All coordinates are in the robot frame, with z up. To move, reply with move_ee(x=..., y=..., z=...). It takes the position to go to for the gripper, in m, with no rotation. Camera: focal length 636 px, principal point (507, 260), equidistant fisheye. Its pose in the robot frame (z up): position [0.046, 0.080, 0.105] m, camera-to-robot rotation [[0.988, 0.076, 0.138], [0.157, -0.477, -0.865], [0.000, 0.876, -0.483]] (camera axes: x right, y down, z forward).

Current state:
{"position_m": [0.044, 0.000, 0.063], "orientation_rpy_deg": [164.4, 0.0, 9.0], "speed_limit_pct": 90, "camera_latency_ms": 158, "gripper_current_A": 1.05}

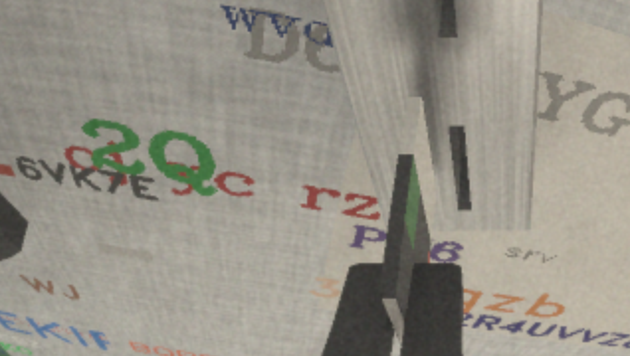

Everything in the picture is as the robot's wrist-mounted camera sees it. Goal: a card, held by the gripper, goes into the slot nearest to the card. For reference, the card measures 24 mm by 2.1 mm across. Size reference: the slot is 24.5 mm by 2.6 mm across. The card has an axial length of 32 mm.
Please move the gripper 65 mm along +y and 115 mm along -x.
move_ee(x=-0.071, y=0.065, z=0.063)
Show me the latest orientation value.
[164.4, 0.0, 9.0]
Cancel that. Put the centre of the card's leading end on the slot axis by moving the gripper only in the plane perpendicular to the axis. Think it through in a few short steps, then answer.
Now at [0.044, 0.000, 0.063]
Move by [0.007, -0.008, 0.000]
x: 0.044 + 0.007 = 0.051
y: 0.000 - 0.008 = -0.008
z: 0.063 + 0.000 = 0.063
Final answer: move_ee(x=0.051, y=-0.008, z=0.063)
